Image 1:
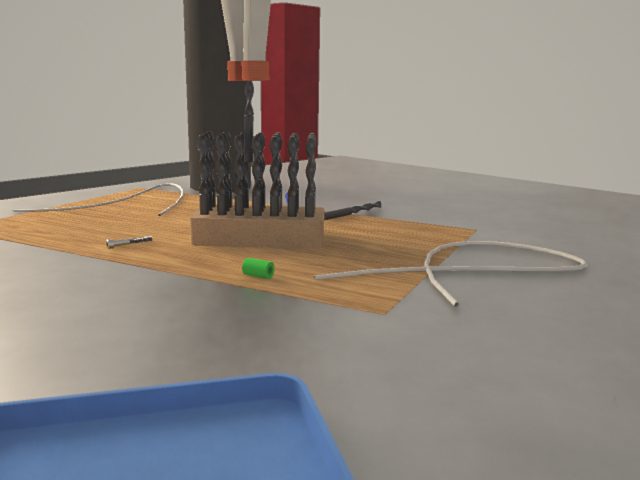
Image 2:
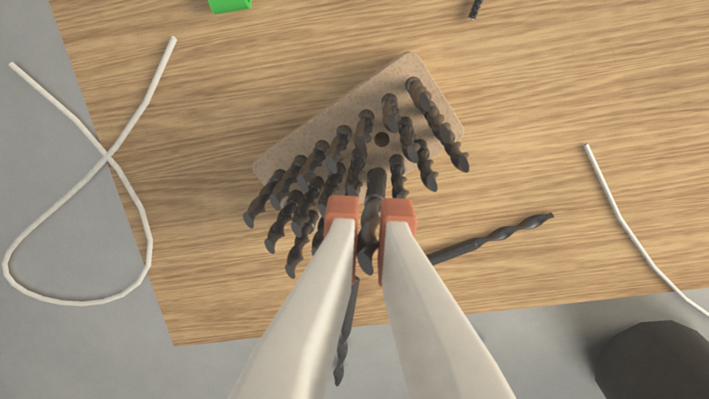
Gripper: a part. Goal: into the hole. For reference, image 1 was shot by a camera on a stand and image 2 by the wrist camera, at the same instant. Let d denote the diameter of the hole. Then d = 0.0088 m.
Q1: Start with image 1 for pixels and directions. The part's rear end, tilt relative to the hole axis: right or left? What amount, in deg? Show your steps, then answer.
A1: Leading end at [248, 161]
50 mm back along its center line: [249, 103]
If it were straight, that would be at [247, 103]
The difference has a component of 1.4 px right
At about 1.18 px/mm, that's 1.4 / 1.18 = 1.2 mm
Its rear end leans asin(1.2 / 50) = 1° that way, so its leading end points left
Answer: 1° right
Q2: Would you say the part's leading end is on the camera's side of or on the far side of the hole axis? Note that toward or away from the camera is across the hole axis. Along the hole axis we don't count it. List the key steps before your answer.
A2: Image 1: leading end at [248, 161], hole at [242, 210]
Image 2: leading end at [378, 174], hole at [381, 139]
Let g be the gap along the axis, d the offset away from image 1's camera, and s the offset to the right in image 1
s ≈ 6.3 mm
In image 1 it looks 43.0 mm out along the axis: 0.98 g + 0.22 d = 43.0
In image 2 it looks 16.6 mm out along the axis: 0.21 g + 0.73 d + 0.65 s = 16.6
Solving: g = 42.8 mm, d = 4.8 mm
Answer: Far side
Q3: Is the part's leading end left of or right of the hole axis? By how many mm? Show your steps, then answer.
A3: Leading end at [248, 161], hole at [242, 210]
Gap along the axis ≈ 43.0 mm
Pushed straight in, it lands at [249, 209]
Its miss has a component of 7.1 px right
Scale that way ≈ 1.13 px/mm
Offset = 7.1 / 1.13 = 6.3 mm
Answer: 6.3 mm right
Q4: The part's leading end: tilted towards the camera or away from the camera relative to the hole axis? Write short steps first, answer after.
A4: If it were straight, the part would be seen about 82° from end-on
It's seen about 80° from end-on
Its rear end leans 82 - 80 = 2° towards the camera, so its leading end points away from the camera
Answer: Away
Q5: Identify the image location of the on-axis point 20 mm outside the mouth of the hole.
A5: [241, 188]
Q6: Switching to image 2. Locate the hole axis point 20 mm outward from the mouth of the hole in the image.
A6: [381, 147]
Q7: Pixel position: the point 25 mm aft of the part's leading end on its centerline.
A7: [376, 191]
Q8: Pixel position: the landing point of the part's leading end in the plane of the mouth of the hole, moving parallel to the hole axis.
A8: [378, 152]
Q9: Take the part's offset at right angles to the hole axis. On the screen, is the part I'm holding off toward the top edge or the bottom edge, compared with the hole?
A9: bottom
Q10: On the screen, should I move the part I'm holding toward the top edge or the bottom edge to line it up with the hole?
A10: top
